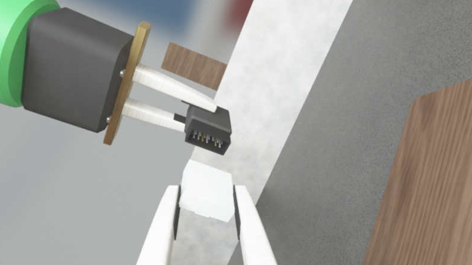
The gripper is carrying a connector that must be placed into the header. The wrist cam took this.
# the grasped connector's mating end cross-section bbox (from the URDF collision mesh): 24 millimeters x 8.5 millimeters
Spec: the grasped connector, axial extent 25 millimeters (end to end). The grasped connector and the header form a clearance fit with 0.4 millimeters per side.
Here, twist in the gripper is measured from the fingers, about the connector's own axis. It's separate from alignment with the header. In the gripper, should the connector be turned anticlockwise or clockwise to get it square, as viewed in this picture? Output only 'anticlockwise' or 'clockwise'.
anticlockwise
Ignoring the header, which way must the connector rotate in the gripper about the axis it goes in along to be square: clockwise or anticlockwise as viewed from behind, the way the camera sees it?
anticlockwise
